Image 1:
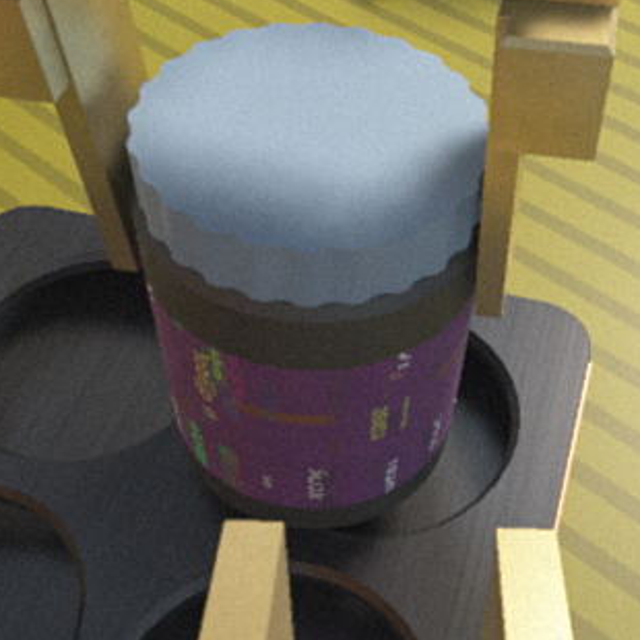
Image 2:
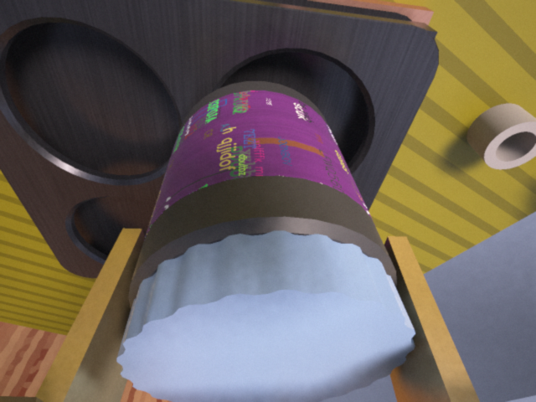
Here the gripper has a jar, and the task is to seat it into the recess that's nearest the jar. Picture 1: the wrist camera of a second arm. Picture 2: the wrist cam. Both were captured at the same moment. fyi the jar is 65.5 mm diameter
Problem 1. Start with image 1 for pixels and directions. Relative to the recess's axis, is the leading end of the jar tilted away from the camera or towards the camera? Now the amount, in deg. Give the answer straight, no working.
0°
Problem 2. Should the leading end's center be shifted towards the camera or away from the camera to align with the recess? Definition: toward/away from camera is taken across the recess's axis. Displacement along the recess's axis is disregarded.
away
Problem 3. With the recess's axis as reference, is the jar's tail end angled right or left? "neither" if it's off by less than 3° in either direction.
right
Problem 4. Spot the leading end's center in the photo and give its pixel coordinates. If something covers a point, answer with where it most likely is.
(316, 415)
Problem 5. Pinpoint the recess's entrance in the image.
(375, 410)
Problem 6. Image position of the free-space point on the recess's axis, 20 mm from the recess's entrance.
(372, 361)
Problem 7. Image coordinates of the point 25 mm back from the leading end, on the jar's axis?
(315, 349)
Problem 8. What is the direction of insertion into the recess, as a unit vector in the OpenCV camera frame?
[0.02, 0.57, 0.82]
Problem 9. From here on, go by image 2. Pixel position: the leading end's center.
(255, 155)
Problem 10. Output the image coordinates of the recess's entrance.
(287, 139)
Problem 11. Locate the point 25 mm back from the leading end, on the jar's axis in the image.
(258, 193)
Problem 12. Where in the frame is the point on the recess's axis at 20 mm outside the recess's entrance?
(289, 167)
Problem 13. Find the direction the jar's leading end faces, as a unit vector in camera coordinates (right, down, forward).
[-0.07, -0.66, 0.75]
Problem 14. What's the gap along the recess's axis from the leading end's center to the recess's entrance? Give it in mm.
3.8 mm
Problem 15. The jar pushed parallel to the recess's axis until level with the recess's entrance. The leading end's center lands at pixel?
(256, 150)
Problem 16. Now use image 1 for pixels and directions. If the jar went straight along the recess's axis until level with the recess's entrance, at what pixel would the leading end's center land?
(317, 423)
